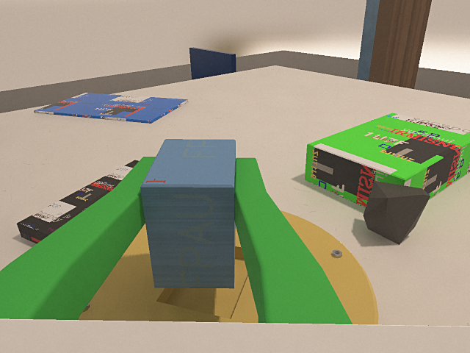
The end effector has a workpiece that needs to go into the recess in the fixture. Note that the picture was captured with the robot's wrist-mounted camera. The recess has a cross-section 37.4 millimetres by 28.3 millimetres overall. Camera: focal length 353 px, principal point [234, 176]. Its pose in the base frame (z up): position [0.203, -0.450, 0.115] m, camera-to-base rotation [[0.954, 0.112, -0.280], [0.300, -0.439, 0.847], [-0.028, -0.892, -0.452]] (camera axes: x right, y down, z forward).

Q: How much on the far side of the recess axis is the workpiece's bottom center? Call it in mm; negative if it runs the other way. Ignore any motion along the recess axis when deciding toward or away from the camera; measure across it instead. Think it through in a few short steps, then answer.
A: Bottom at [199, 254], recess at [211, 273]
Gap along the axis ≈ 12.2 mm
Pushed straight in, it lands at [202, 279]
Its miss has a component of 4.6 px nearer to the camera
Scale that way ≈ 1.8 px/mm
Offset = 4.6 / 1.8 = 2.6 mm
Answer: -2.6
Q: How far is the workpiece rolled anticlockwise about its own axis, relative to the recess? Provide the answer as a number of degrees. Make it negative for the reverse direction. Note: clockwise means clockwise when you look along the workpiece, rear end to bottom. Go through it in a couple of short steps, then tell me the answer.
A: Across its bottom, its midline runs from [166, 253] to [233, 254]
Matched to the recess, that would run from [169, 247] to [231, 260]
So it's rolled about 17° anticlockwise
Answer: 17
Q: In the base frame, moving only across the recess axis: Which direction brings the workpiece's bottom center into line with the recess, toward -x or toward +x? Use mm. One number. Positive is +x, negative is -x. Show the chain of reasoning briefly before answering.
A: Move to the right ≈ 3.7 mm, along [0.91, 0.42, 0.00]
Move further from the camera ≈ 2.5 mm, along [-0.42, 0.91, 0.00]
x: 3.7 × 0.91 + 2.5 × -0.42 = 2.3 mm
Answer: 2.3
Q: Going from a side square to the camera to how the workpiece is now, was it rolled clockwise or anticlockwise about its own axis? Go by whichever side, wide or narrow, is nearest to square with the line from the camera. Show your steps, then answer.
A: Across its bottom, its midline runs from [166, 253] to [233, 254]
Square to the camera, that would run from [166, 256] to [233, 251]
So it's rolled about 8° clockwise
Answer: Clockwise
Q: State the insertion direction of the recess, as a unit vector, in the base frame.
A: [0.00, 0.00, -1.00]
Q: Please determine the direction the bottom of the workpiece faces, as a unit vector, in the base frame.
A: [-0.03, 0.00, -1.00]
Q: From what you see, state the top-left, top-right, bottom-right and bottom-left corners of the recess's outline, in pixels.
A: [196, 239], [258, 250], [231, 319], [156, 301]
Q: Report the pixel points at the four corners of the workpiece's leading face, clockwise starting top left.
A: [174, 226], [234, 227], [232, 288], [157, 287]
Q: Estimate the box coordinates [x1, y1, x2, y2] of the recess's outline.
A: [156, 239, 258, 319]
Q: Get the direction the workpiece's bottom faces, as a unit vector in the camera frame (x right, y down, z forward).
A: [0.00, 0.89, 0.46]
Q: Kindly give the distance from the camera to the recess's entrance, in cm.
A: 14.4 cm
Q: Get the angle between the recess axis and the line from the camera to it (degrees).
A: 48
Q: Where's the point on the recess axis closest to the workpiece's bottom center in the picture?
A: [209, 248]
